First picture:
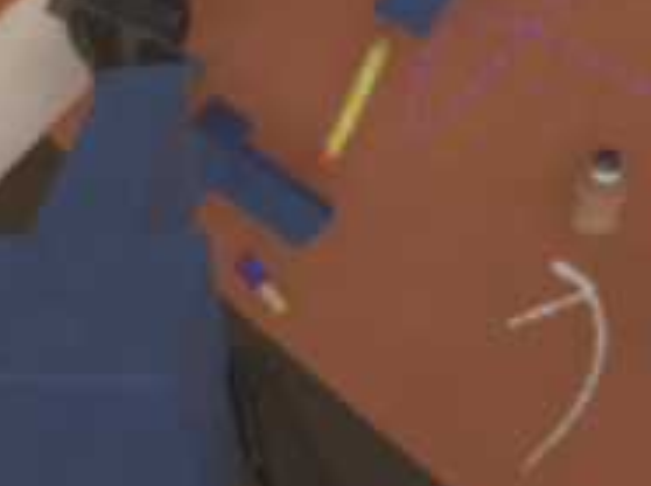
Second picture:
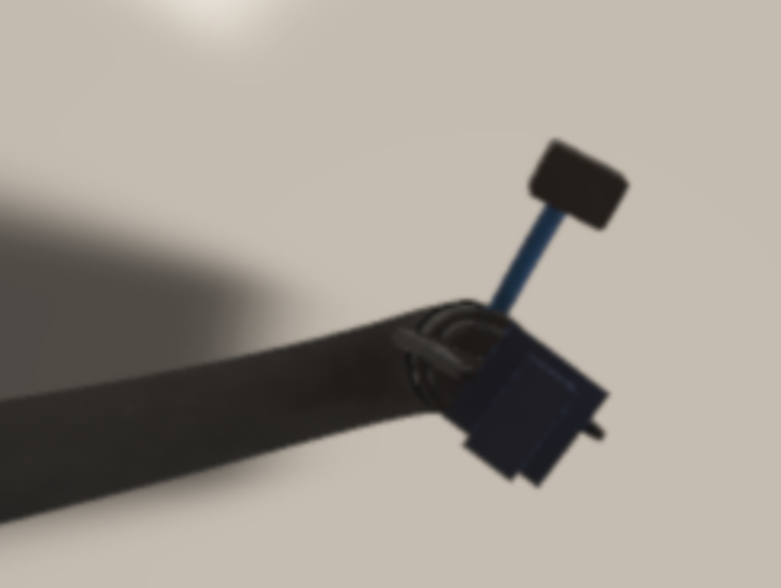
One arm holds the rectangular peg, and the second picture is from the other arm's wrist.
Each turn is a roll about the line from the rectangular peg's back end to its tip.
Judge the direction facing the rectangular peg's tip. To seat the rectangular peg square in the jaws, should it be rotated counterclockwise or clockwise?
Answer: counterclockwise
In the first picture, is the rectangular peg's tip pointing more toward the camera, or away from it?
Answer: away
